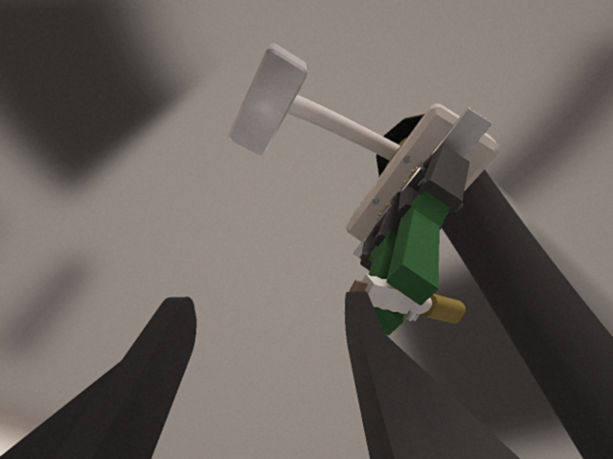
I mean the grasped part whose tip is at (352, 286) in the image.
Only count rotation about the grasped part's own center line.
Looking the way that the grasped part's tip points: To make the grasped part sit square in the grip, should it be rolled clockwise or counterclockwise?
Counterclockwise
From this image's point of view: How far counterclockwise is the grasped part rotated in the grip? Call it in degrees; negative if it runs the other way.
15.7
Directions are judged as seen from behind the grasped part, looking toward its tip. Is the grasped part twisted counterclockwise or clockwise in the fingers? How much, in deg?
Clockwise, 15.7°
